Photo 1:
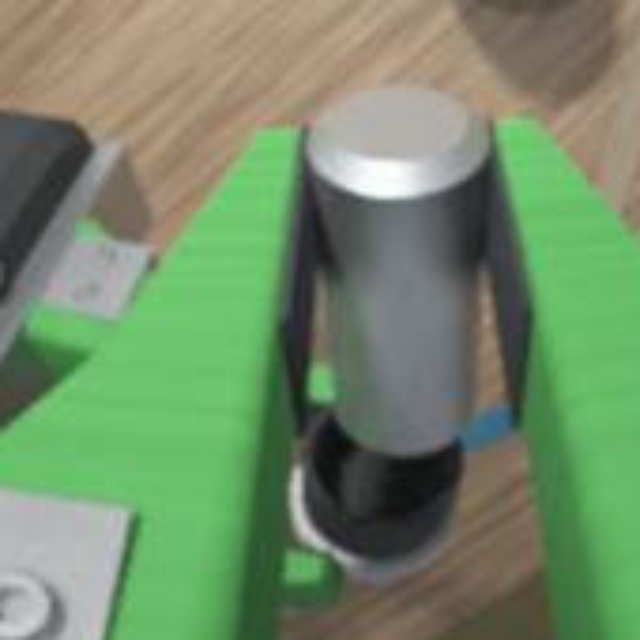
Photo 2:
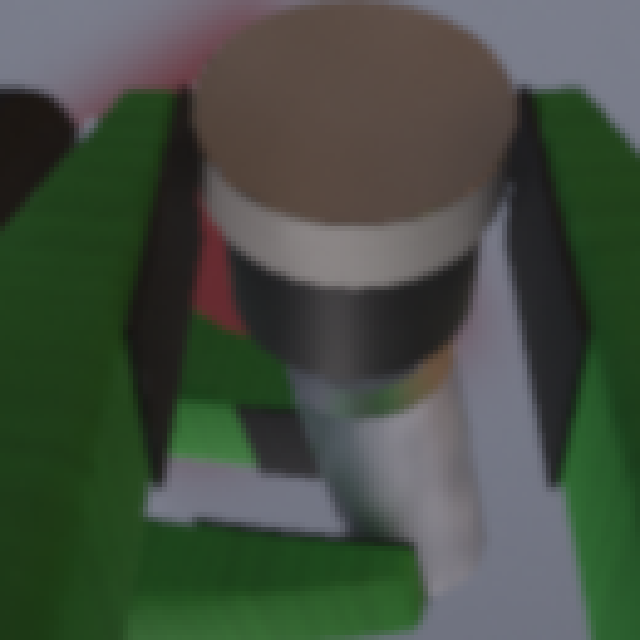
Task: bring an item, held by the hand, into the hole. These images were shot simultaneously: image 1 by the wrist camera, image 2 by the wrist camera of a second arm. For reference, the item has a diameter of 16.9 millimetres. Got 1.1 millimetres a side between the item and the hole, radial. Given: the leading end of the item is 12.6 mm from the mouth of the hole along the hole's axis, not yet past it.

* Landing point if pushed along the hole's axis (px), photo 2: [370, 269]
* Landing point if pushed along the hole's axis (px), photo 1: [397, 447]
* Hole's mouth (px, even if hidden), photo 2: [352, 282]
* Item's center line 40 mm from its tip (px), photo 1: [398, 156]
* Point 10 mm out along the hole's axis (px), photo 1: [389, 425]

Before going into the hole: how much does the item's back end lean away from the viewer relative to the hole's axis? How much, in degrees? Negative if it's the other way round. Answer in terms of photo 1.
9.2
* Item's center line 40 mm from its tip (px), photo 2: [415, 533]
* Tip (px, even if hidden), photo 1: [405, 408]

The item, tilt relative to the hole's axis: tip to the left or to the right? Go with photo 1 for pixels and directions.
Right

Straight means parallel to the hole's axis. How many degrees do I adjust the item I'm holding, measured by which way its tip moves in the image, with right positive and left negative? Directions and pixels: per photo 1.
-7.2°
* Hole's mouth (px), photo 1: [383, 455]
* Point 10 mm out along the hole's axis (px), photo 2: [352, 340]

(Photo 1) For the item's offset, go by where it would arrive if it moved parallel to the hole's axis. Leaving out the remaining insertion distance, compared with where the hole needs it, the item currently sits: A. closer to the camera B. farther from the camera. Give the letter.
B
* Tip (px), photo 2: [368, 342]

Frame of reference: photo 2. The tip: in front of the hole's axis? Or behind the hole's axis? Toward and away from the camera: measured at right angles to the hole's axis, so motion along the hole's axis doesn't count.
Behind
